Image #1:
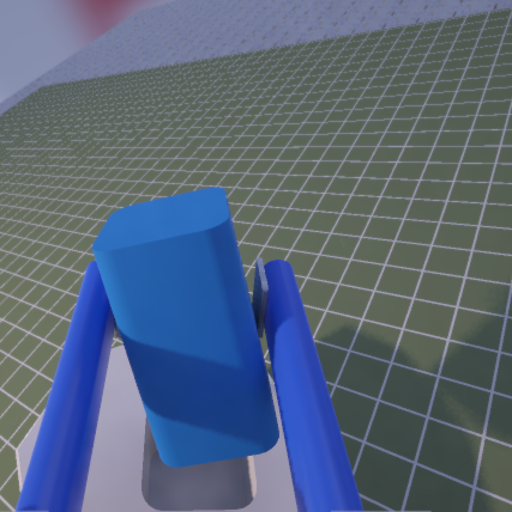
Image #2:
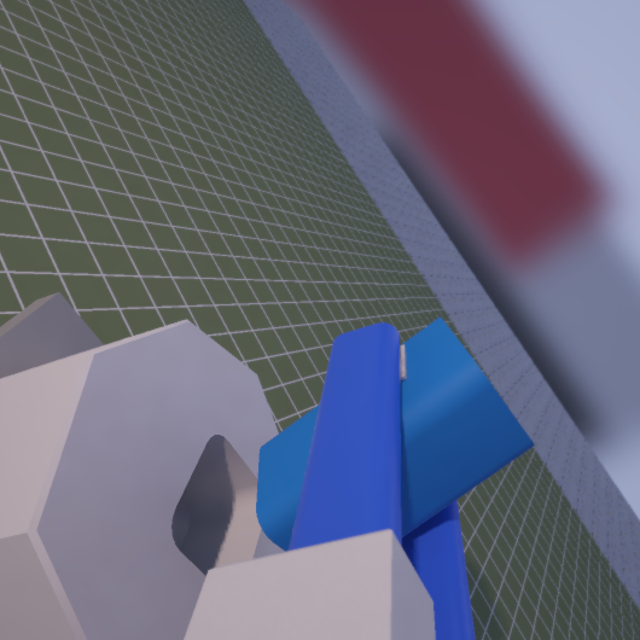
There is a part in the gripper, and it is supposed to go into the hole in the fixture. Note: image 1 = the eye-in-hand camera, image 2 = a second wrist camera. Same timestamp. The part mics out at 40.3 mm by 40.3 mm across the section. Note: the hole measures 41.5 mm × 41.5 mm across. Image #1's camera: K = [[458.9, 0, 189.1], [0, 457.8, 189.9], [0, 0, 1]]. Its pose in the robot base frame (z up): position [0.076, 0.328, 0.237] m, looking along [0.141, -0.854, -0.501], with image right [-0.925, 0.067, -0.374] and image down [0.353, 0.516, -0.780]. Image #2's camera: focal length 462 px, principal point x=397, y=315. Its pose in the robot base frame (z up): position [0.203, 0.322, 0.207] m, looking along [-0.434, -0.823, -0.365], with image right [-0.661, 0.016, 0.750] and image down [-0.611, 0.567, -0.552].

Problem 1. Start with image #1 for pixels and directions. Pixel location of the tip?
x=217, y=413
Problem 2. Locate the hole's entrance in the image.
x=197, y=449
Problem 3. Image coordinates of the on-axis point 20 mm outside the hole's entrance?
x=198, y=419
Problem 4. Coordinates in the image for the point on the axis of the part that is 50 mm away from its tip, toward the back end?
x=183, y=289
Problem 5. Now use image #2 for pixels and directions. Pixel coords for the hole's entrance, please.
x=226, y=511
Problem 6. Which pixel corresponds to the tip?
x=298, y=510
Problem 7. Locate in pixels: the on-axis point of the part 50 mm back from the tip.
x=419, y=424
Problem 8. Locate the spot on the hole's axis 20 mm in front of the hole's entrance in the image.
x=279, y=500
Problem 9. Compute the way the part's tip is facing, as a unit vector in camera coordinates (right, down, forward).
[-0.81, 0.59, 0.06]
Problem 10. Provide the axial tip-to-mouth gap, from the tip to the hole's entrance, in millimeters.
24 mm
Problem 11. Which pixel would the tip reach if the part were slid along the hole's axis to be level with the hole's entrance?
x=236, y=523
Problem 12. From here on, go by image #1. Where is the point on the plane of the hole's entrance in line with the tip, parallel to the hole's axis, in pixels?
x=215, y=449
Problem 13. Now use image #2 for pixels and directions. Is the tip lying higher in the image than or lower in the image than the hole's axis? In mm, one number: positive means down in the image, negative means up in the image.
+4
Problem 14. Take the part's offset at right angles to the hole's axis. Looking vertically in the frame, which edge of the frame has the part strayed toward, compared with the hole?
The bottom edge
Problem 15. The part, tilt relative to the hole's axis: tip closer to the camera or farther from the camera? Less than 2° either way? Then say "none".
none
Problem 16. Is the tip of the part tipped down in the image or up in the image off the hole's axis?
down
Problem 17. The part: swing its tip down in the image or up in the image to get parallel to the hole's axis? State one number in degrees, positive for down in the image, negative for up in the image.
-21
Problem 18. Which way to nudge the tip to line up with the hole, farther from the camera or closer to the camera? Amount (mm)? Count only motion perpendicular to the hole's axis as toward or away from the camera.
closer, 5 mm
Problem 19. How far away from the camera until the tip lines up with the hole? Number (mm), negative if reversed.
-5
